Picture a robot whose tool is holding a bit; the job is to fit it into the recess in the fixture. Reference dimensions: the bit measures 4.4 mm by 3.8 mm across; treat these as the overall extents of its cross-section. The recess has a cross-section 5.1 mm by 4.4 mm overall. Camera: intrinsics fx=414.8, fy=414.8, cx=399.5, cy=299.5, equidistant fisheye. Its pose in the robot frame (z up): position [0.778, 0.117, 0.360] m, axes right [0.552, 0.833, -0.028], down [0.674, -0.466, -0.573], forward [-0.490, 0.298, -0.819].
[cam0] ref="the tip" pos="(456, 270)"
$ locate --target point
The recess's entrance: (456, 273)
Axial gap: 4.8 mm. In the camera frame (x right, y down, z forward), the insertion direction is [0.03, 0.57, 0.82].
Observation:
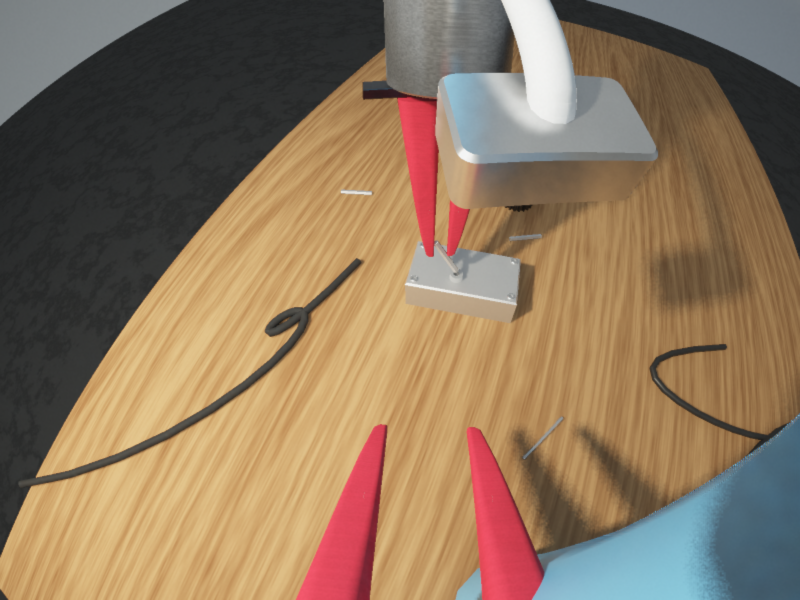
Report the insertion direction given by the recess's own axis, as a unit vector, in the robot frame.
[0.00, 0.00, -1.00]
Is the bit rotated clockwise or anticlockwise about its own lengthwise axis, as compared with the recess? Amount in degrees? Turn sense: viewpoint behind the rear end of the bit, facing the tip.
Can't tell exactly from this view: somewhere between 7° anticlockwise and 58° anticlockwise. I'd look again from closer, or from another side.
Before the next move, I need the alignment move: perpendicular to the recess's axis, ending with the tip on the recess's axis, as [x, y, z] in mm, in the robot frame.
[-0.8, 1.3, 0.0]
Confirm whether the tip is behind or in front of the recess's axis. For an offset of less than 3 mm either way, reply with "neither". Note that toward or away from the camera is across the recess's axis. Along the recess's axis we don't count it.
neither
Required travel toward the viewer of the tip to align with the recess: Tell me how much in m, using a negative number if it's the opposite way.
-0.0015
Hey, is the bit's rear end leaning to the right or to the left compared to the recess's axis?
Left
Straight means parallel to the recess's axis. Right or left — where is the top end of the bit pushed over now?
It is pushed over to the left.
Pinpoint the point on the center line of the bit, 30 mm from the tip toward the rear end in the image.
(437, 244)
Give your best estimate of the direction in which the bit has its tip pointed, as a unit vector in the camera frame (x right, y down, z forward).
[0.53, 0.57, 0.62]
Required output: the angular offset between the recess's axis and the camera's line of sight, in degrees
39°
